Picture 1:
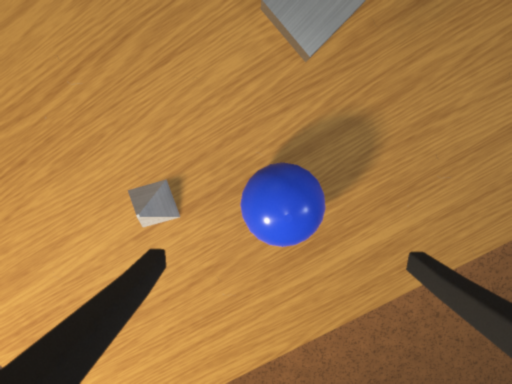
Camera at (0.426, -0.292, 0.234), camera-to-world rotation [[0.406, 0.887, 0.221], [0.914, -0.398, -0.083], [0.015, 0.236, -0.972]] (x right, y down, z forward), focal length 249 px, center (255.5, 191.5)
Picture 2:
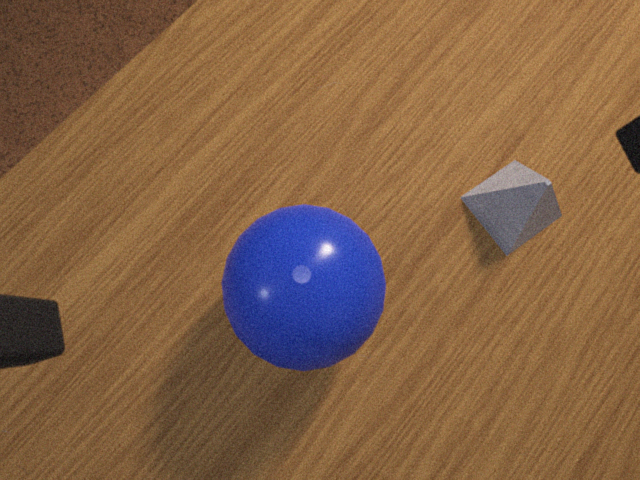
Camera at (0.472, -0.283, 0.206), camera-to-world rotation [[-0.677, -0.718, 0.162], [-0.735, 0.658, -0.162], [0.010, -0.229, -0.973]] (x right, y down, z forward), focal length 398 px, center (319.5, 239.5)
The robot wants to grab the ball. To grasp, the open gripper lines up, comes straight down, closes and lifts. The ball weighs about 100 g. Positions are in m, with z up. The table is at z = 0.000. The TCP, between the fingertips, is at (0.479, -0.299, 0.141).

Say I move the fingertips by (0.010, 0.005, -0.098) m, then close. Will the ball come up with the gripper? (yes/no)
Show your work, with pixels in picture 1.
Open fingertips: (218, 206) and (342, 207)
Their height above the table: 0.043 m
Way in: clear.
The fingers overlap it by 0.026 m from their tips.
Width at the pads: 0.066 m
Once gripped, the pads press on it about 10° from head-on.
Weight: about 100 g
Center of mass: (282, 204), 0.002 m horizontally from the middle of where it's gripped
The pads can hold that.
Answer: yes

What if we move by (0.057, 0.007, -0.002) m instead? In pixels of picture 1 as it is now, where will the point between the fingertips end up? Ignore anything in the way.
(346, 352)

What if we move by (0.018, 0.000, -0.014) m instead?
(297, 275)

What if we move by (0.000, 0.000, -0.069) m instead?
(273, 209)

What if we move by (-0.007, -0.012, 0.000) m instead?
(253, 256)
